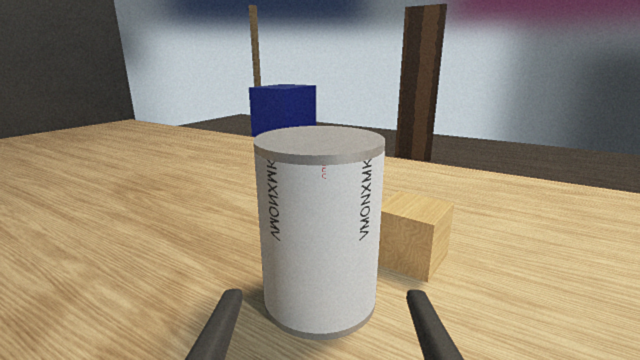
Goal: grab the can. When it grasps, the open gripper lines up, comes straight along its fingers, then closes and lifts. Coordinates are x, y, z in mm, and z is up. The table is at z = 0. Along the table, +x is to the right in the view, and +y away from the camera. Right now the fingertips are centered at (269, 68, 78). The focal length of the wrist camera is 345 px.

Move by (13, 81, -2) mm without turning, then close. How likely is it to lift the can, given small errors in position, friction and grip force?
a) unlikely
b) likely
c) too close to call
a

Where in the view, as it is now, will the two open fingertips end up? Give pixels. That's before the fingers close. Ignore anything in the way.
(295, 203) and (394, 203)

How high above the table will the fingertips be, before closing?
76 mm

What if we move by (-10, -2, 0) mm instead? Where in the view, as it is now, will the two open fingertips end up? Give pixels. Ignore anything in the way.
(210, 299) and (376, 299)
